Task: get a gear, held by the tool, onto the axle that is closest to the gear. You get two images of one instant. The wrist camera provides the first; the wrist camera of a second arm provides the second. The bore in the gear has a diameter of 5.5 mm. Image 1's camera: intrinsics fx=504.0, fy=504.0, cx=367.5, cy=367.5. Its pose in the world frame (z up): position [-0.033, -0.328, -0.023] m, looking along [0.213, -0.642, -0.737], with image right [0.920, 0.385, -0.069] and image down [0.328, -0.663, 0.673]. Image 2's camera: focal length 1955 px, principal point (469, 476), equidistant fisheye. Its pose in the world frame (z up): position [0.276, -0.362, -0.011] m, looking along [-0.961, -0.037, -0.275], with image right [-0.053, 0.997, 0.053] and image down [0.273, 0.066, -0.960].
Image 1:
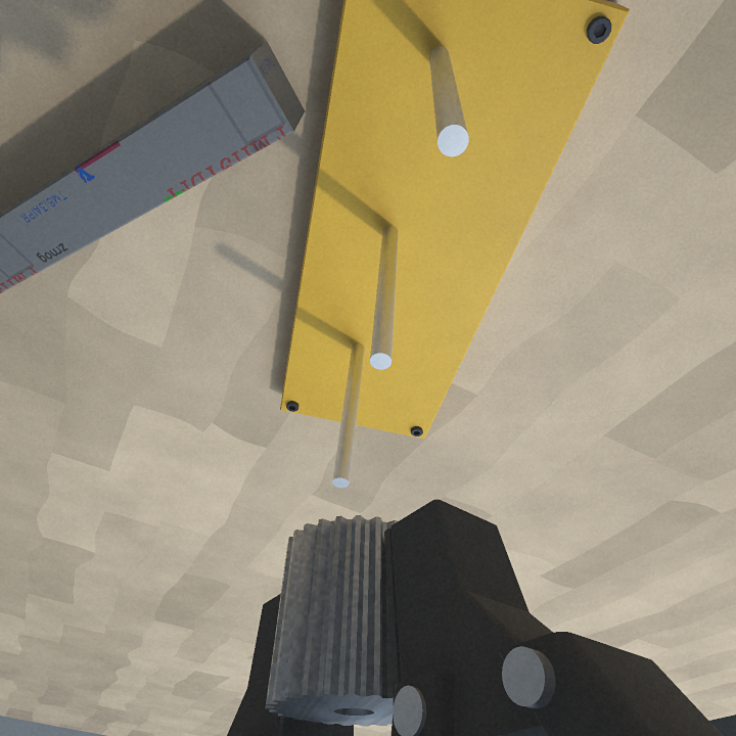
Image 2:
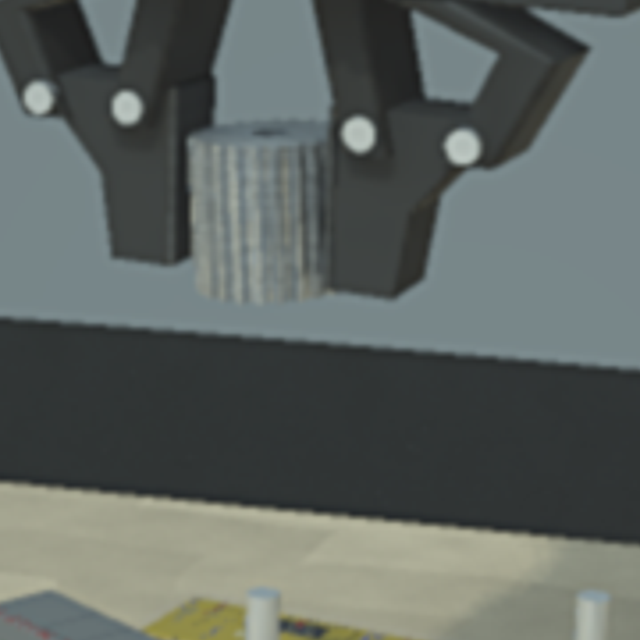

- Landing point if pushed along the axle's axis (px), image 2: (267, 590)
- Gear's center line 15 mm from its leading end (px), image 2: (272, 184)
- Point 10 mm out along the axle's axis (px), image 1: (378, 391)
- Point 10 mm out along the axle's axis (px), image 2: (264, 531)
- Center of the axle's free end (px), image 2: (263, 592)
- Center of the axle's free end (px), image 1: (380, 361)
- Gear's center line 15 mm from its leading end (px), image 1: (356, 649)
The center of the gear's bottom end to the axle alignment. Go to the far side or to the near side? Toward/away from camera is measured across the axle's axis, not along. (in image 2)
Near side
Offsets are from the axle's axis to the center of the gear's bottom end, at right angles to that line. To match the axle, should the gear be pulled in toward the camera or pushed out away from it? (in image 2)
Pulled in
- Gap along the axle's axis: 48.1 mm
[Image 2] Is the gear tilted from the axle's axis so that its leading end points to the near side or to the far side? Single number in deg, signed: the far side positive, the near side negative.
4
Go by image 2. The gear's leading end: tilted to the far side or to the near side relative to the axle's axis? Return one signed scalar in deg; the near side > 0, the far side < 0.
-4
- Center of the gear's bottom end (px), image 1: (359, 548)
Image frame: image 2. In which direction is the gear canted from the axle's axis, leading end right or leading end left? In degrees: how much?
4° right
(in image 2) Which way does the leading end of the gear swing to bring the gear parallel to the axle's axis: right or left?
Left
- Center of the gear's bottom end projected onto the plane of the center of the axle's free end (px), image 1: (376, 358)
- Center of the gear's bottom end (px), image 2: (276, 283)
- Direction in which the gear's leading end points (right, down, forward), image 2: [0.01, 0.94, 0.34]
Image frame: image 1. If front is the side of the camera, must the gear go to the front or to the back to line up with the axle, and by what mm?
To the back, 0.9 mm.
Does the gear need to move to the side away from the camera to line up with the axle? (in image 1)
Yes
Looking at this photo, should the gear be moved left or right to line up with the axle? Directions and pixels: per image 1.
It should be moved right.
